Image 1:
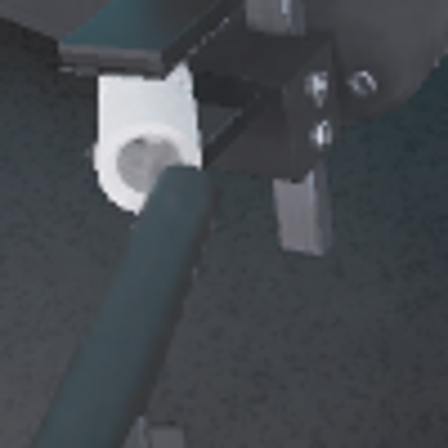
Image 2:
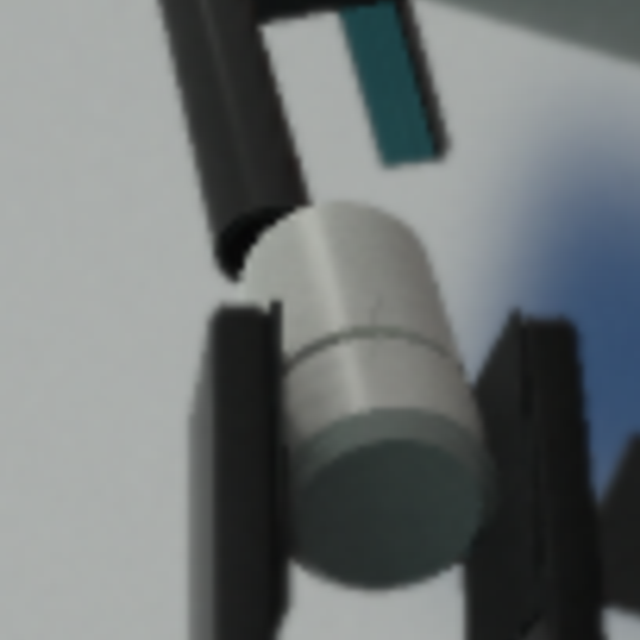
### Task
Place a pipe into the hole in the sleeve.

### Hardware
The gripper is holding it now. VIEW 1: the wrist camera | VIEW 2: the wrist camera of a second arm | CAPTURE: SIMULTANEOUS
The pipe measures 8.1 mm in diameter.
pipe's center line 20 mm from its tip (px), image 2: (227, 86)
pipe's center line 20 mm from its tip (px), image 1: (150, 282)
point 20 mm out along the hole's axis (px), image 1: (154, 257)
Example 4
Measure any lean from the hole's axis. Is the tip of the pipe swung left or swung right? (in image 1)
It's swung right.
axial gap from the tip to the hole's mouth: 12.8 mm
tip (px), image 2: (268, 248)
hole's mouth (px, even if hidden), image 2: (336, 288)
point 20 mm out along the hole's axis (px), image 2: (304, 153)
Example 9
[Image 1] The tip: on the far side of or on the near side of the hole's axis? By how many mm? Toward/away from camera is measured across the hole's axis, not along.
3.5 mm to the near side
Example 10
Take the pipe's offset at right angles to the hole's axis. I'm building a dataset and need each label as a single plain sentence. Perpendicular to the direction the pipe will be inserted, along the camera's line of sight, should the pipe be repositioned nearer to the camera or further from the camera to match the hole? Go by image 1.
It should be repositioned further from the camera.
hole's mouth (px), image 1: (150, 169)
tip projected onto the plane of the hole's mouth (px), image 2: (285, 341)
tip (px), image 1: (185, 195)
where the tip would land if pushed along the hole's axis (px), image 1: (180, 142)
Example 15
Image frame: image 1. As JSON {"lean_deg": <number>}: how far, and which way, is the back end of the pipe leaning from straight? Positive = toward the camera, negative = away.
{"lean_deg": 4}
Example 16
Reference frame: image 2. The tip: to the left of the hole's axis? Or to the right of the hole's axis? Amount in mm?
4.1 mm left
